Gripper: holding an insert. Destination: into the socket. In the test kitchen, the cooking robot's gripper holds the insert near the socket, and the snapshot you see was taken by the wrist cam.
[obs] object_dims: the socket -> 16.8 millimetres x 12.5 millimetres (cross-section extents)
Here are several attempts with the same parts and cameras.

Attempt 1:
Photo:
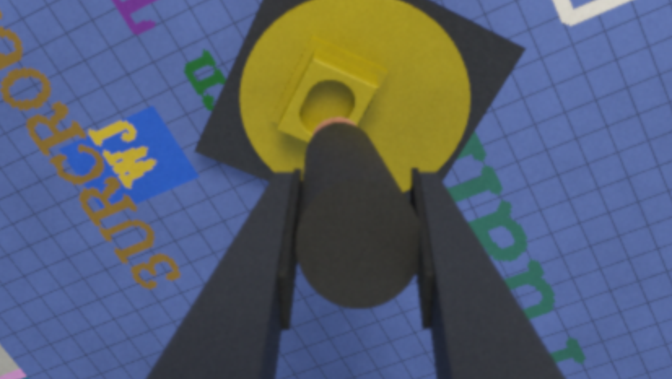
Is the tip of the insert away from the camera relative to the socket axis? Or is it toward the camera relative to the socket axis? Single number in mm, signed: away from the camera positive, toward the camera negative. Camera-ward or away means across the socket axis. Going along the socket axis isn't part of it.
-3
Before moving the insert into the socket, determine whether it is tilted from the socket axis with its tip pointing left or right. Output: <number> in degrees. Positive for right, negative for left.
-4.9
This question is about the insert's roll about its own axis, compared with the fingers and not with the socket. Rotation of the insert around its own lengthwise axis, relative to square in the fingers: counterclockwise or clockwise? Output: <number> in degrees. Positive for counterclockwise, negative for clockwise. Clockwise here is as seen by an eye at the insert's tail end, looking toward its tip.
11.1
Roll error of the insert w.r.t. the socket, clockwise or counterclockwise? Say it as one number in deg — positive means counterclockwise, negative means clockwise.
36.5
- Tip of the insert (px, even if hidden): (338, 149)
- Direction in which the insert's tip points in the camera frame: [-0.12, -0.24, 0.96]

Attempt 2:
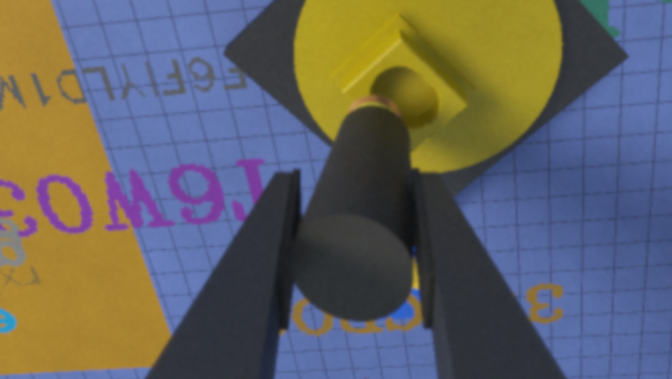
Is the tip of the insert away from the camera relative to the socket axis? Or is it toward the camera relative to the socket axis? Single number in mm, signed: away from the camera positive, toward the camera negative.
3
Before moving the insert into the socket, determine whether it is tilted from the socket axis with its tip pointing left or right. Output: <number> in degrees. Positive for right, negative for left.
7.0
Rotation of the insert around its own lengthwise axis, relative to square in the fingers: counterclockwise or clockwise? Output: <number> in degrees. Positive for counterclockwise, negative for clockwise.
14.8
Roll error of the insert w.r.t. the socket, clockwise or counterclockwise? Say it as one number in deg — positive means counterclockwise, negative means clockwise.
-30.2
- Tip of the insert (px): (377, 124)
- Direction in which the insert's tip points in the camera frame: [0.10, -0.46, 0.88]
